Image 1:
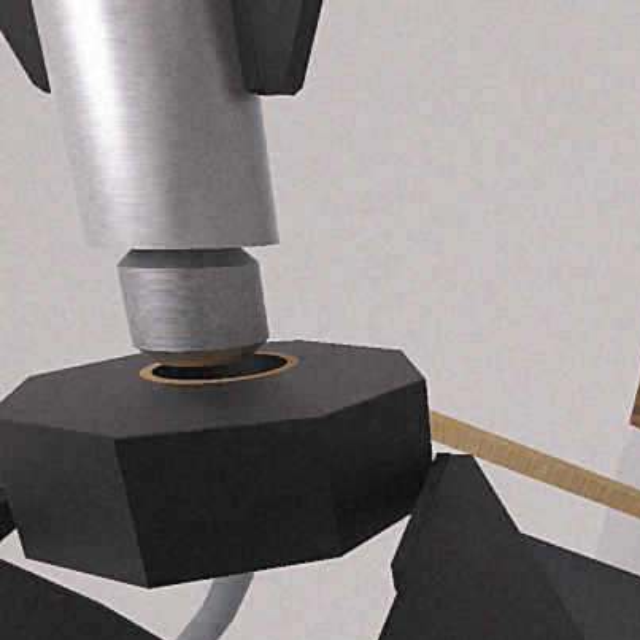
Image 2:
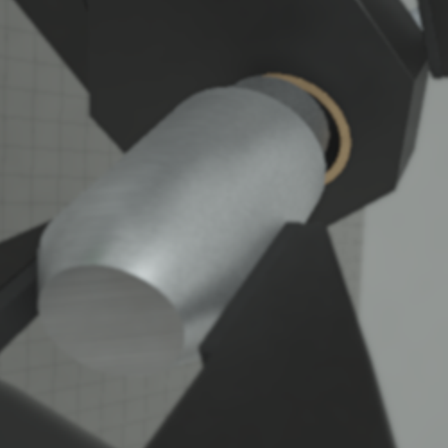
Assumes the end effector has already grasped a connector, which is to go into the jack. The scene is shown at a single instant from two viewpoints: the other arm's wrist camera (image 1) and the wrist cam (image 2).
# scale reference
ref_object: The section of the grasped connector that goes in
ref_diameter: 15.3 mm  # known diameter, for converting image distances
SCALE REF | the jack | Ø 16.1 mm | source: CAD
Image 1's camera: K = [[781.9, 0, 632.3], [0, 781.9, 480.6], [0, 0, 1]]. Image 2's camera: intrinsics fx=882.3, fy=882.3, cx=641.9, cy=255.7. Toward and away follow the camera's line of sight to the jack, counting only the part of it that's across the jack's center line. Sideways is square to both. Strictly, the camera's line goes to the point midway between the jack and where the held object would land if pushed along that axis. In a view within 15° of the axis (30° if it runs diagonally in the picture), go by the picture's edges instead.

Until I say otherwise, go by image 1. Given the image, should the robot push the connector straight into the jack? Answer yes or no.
No. Shift the connector 1.6 mm to the right and 2.4 mm further from the camera. Then guide it straight in.

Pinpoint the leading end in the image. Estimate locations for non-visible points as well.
[206, 358]

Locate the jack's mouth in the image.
[221, 366]

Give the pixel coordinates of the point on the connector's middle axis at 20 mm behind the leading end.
[177, 190]

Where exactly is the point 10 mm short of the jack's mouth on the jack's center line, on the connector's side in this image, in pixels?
[207, 288]

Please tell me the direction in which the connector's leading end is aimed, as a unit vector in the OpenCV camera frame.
[-0.01, 0.94, 0.34]

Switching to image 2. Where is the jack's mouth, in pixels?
[286, 134]

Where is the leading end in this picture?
[279, 120]

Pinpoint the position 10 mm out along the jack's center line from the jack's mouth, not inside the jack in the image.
[264, 161]

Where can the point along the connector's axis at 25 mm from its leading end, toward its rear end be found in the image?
[214, 199]

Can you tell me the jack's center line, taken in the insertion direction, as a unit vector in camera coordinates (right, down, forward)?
[-0.03, -0.50, 0.86]

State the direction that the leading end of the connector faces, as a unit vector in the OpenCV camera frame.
[-0.03, -0.52, 0.85]

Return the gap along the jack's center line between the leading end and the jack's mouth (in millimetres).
1.7

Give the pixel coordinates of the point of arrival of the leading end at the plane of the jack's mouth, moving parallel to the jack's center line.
[283, 116]

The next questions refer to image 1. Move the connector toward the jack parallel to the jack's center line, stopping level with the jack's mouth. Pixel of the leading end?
[208, 371]

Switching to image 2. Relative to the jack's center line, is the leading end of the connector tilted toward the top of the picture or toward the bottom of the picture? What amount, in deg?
1.2 degrees up

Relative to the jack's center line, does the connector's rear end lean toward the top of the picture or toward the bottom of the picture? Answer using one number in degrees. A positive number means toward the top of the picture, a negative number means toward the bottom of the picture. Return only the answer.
-1.2
